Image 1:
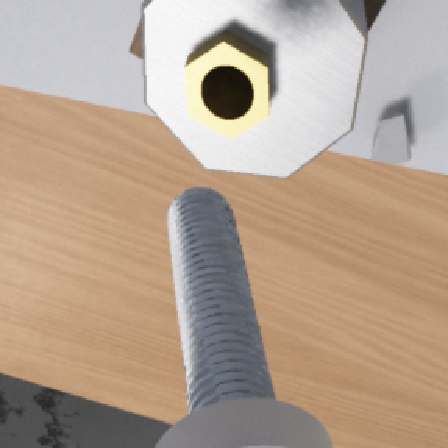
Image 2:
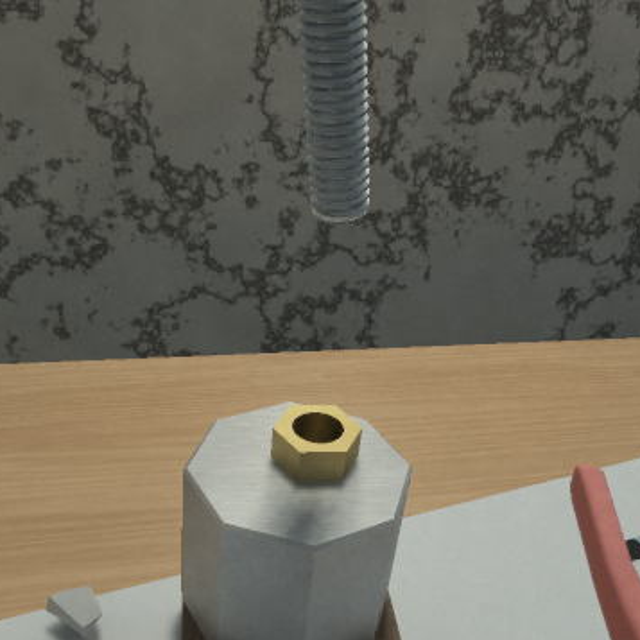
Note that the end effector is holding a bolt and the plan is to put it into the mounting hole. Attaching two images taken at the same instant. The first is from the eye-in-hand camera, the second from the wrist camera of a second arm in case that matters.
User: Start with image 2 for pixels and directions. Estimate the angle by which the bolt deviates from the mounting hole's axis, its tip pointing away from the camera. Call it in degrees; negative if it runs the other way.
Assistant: 7
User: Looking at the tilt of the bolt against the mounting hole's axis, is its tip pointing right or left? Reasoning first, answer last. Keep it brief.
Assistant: Tip at (340, 208)
30 mm back along its center line: (335, 93)
If it were straight, that would be at (353, 89)
The difference has a component of 17.2 px left
At about 4.15 px/mm, that's 17.2 / 4.15 = 4.1 mm
Its tail end leans asin(4.1 / 30) = 8° that way, so its tip points right
Answer: right
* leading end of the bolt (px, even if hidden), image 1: (200, 216)
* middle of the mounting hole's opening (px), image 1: (227, 93)
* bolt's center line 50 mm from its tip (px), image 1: (222, 342)
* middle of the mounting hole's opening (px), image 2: (318, 427)
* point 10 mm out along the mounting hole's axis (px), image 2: (321, 401)
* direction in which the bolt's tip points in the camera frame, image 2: [0.05, 0.71, 0.70]
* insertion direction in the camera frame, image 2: [-0.10, 0.78, 0.61]
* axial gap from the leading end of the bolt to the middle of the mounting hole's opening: 70.5 mm
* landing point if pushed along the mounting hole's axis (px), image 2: (316, 423)
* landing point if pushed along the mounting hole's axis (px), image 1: (224, 100)
